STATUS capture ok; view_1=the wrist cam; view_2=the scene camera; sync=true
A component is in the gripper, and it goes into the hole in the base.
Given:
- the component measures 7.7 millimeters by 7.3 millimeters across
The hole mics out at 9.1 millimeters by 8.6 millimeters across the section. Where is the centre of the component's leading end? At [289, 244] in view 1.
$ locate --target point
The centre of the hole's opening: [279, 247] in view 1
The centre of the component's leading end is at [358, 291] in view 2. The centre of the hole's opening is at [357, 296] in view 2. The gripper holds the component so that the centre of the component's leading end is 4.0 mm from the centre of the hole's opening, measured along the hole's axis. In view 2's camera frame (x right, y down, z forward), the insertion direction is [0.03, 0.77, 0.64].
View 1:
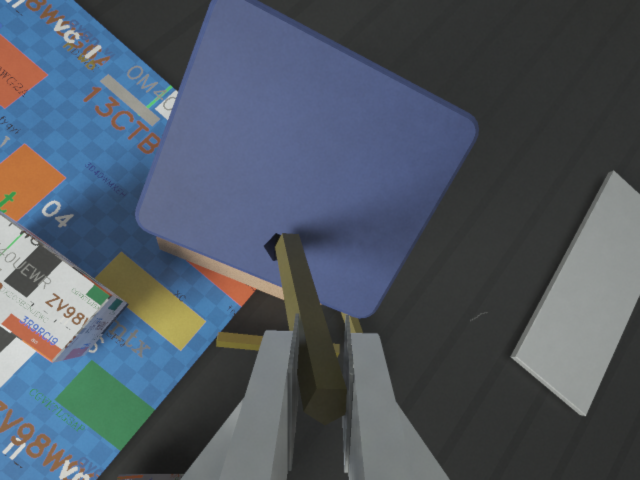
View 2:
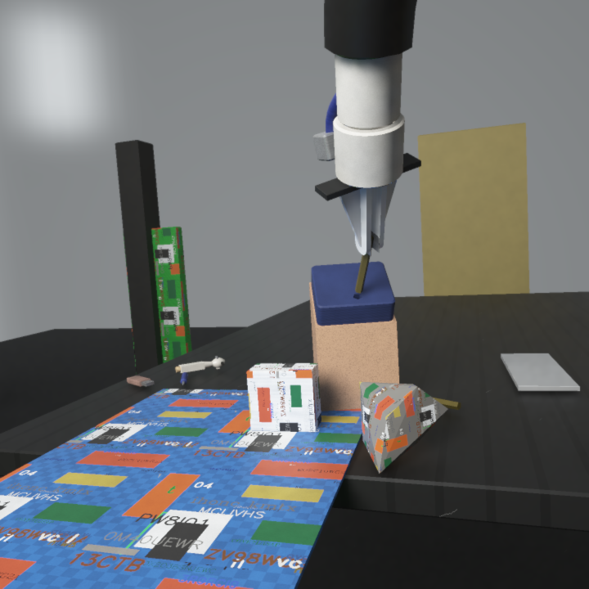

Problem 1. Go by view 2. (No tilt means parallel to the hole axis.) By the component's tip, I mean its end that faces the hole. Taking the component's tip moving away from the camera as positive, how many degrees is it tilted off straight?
-2.0°

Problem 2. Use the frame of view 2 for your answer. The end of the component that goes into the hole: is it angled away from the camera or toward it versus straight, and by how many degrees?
Toward the camera, 2.0°

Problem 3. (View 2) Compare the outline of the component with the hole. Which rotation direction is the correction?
Clockwise

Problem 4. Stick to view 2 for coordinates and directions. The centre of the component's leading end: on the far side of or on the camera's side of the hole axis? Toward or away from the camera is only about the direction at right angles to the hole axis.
far side

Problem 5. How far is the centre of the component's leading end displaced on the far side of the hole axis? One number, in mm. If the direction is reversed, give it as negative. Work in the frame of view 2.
3.9

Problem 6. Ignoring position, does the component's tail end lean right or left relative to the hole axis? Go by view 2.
right

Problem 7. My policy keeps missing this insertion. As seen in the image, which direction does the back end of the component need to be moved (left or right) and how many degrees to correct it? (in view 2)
Left, 6.8 degrees
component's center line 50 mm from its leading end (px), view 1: [315, 349]
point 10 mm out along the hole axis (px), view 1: [277, 261]
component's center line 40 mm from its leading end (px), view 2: [365, 258]
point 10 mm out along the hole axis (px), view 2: [357, 288]
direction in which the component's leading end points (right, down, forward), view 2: [-0.09, 0.78, 0.62]
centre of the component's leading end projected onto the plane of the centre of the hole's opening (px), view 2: [358, 294]
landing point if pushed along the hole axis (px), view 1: [289, 239]
